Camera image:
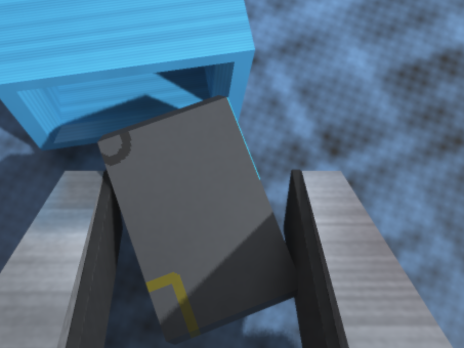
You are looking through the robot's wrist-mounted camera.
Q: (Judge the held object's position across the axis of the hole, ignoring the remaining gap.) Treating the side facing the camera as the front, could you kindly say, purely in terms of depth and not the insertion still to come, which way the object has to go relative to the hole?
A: Toward the back

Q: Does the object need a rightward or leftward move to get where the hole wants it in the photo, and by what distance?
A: Leftward, 3.5 mm

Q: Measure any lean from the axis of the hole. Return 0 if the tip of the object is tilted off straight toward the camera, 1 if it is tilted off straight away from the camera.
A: 0

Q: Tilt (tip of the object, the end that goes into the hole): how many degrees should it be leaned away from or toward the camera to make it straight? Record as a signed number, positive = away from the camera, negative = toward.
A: 7.9°

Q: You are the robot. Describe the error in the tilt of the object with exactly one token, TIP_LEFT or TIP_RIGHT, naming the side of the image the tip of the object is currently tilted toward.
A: TIP_LEFT

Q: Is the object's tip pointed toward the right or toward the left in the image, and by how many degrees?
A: Toward the left, 11.4°

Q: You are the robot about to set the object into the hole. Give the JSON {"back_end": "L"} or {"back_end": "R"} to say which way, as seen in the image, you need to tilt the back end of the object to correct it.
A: {"back_end": "L"}
